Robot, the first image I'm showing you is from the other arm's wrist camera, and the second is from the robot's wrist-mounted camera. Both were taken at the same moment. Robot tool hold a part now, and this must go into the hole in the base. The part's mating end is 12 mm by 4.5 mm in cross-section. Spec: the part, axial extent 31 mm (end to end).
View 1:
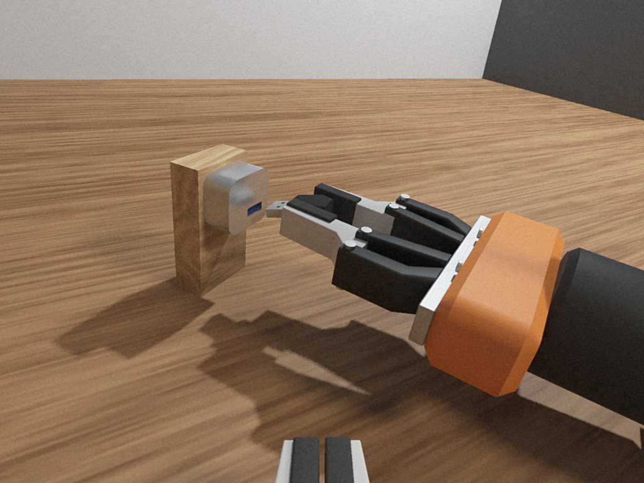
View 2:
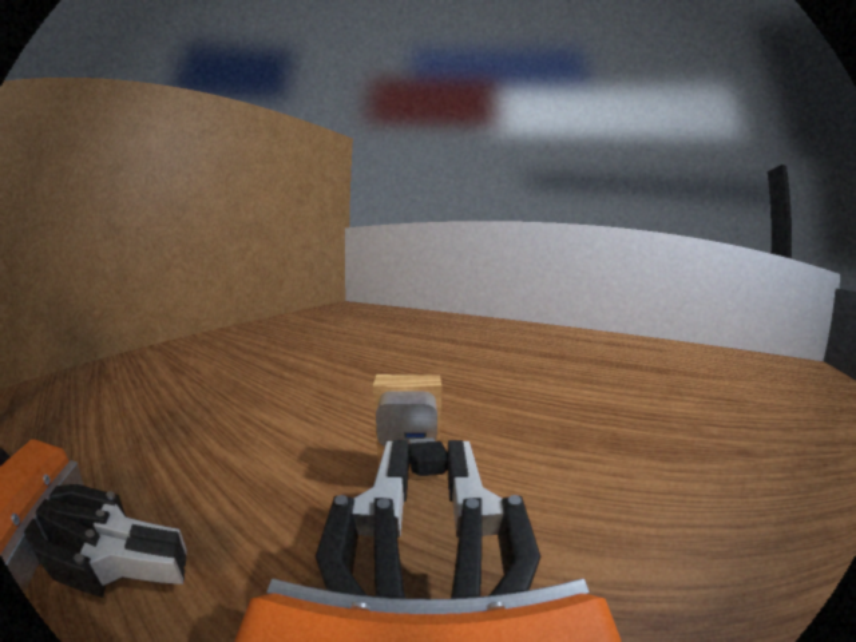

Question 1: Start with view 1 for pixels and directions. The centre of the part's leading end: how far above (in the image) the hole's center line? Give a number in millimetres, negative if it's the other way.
2.6
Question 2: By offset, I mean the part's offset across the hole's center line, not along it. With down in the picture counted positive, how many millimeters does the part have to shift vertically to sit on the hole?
2.6 mm
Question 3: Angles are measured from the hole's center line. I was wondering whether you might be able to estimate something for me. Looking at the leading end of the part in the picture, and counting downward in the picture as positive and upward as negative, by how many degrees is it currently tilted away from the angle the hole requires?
+15.7°
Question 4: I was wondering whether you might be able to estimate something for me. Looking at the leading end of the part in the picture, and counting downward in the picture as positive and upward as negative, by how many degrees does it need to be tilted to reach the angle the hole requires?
-15.7°
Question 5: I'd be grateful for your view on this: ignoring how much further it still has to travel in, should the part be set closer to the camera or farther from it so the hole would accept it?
closer
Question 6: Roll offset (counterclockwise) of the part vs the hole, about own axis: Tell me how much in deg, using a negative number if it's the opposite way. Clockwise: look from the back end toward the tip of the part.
1.0
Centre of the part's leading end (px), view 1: (271, 209)
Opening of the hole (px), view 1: (254, 209)
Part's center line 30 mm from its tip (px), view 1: (327, 209)
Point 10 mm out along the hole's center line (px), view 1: (271, 214)
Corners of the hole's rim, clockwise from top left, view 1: (247, 208), (261, 201), (261, 209), (247, 217)
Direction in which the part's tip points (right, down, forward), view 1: [-0.93, -0.03, 0.37]
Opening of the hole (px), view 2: (415, 436)
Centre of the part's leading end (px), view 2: (421, 442)
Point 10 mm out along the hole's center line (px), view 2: (415, 446)
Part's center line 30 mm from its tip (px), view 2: (431, 467)
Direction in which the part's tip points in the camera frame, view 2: [-0.15, 0.03, 0.99]
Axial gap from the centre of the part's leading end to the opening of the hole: 7.5 mm
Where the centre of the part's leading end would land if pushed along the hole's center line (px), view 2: (421, 434)
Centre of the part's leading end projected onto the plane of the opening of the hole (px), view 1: (258, 204)
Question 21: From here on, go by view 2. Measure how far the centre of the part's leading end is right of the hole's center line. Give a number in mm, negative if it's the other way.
3.5
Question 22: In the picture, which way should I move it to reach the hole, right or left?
left
